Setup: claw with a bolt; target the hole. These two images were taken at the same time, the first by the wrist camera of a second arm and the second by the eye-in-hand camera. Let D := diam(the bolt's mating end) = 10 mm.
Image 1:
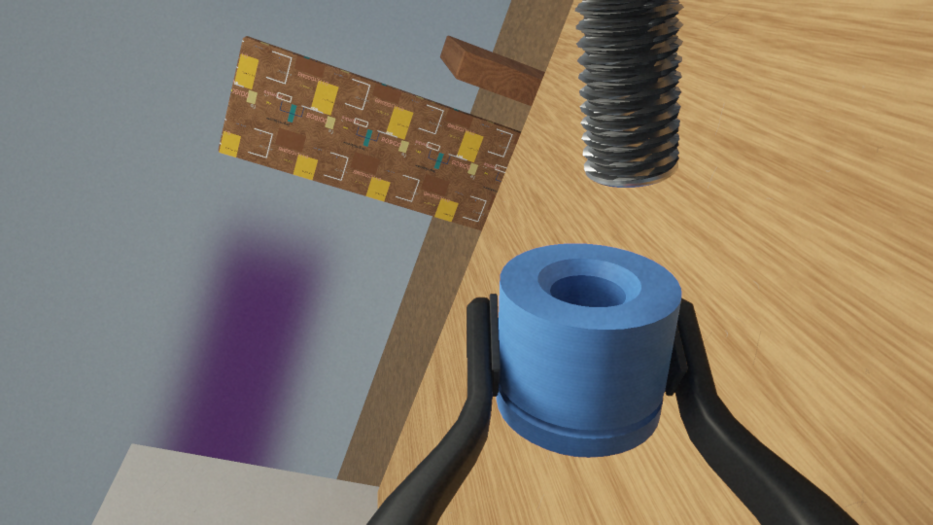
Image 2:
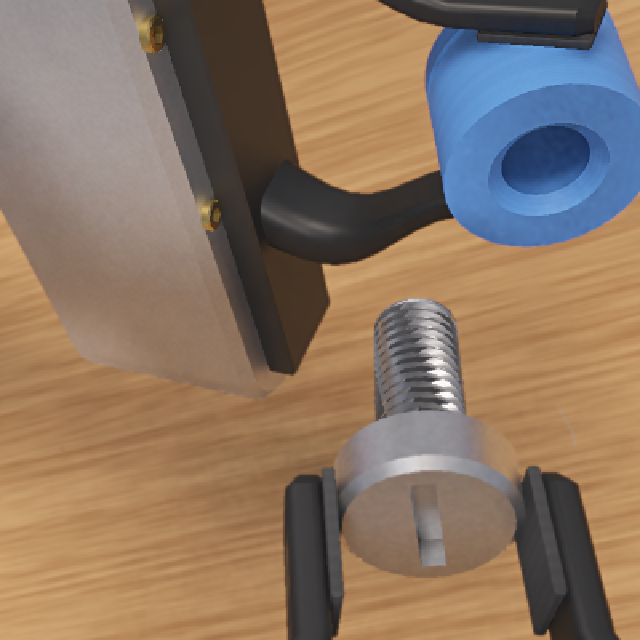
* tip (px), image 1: [630, 170]
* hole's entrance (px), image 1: [588, 281]
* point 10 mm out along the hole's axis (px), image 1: [595, 220]
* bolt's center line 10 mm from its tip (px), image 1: [629, 75]
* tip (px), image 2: [414, 328]
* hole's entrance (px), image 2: [548, 171]
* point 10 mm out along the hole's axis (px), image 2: [562, 225]
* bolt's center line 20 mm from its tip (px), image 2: [423, 452]
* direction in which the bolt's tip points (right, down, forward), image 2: [0.07, -0.72, 0.69]
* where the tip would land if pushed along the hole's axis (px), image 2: [395, 191]
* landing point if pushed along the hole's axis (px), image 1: [607, 357]

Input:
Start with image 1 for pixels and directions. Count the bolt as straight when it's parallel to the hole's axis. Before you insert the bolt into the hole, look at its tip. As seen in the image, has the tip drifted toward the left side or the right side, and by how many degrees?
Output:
The right side, 7 degrees

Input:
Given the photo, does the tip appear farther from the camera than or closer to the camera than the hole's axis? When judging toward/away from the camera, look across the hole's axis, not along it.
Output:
closer

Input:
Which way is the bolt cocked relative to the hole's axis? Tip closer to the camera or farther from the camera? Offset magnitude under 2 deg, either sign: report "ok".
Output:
farther

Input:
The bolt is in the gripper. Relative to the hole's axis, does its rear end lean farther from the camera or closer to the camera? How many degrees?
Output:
5 deg closer
